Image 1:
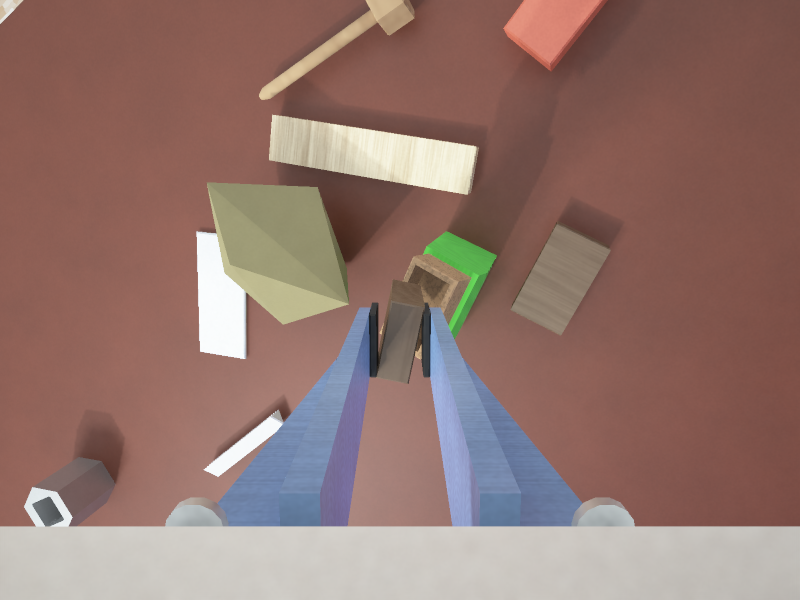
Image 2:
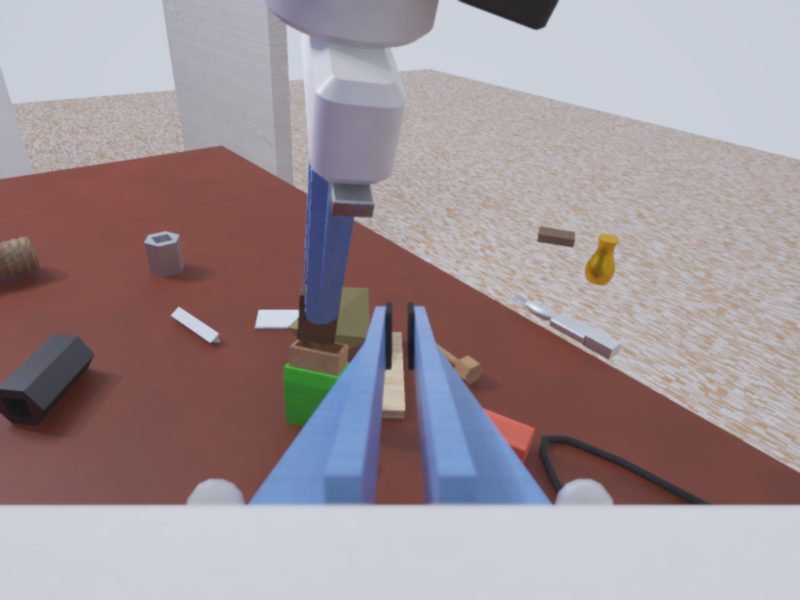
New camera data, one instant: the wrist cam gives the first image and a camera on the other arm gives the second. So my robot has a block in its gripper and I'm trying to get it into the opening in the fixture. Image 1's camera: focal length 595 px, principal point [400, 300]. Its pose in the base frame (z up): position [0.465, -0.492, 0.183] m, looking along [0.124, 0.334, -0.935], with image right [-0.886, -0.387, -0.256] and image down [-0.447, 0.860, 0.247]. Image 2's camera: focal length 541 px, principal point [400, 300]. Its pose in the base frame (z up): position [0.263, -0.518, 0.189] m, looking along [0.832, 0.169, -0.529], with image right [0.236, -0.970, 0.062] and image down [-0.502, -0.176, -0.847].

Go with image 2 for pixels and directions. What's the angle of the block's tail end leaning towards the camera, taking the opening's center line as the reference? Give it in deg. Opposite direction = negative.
27
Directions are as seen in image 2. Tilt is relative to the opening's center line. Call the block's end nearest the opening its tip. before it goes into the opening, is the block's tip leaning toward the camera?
no
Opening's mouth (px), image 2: [319, 345]
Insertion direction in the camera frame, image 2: [-0.11, 0.94, 0.33]
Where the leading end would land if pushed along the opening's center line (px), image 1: [404, 312]
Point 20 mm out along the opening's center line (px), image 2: [322, 310]
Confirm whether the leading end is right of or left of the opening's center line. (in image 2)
Left
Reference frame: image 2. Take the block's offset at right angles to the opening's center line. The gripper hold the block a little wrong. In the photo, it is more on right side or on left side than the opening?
Left side
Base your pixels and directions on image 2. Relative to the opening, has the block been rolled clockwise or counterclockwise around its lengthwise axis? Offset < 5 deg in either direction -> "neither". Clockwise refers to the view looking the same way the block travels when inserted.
Counterclockwise
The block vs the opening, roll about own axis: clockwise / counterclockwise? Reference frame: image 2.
Counterclockwise
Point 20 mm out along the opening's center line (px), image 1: [385, 319]
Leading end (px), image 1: [399, 313]
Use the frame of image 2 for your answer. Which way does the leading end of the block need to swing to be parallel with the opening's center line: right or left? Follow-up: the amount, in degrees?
Right, 1 deg
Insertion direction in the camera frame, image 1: [0.45, -0.14, 0.88]
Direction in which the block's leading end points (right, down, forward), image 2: [-0.17, 0.68, 0.71]
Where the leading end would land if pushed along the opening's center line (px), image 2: [316, 342]
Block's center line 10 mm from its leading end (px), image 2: [317, 324]
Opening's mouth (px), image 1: [416, 308]
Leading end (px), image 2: [316, 336]
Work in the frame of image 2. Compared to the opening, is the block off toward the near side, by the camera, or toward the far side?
Toward the far side, 4 mm.
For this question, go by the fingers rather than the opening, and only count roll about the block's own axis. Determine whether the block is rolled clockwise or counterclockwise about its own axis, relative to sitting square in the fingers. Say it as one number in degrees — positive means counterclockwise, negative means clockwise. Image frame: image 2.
-12
